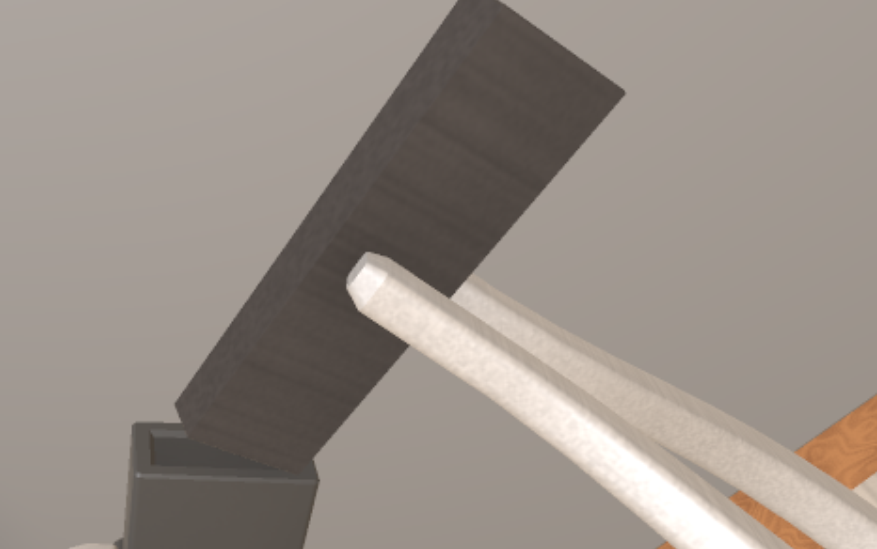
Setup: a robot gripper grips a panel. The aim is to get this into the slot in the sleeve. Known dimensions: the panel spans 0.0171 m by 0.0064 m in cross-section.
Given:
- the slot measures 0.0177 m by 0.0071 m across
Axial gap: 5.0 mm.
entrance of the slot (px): (222,449)
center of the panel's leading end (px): (236,441)
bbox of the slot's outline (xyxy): [154, 432, 294, 467]
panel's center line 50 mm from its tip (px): (548,40)
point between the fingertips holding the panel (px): (358,248)
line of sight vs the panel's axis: 65.7°
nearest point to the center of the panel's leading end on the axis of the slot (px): (227,417)
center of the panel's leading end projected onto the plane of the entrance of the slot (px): (230,473)

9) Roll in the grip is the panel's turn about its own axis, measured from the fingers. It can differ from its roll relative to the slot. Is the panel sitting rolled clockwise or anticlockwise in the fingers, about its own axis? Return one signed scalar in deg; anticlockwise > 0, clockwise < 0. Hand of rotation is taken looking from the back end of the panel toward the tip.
28.6

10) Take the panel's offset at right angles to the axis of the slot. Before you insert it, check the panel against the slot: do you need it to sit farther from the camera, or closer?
Farther

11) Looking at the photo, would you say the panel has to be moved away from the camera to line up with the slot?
Yes

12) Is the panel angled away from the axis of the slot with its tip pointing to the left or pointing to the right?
left

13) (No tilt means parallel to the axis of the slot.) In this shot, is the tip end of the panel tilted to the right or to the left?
It's tilted to the left.

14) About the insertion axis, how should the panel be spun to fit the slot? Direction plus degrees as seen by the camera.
CW 12.9°

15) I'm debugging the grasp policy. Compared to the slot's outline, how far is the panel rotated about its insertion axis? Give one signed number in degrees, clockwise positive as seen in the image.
-12.9°
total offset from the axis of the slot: 5.5 mm
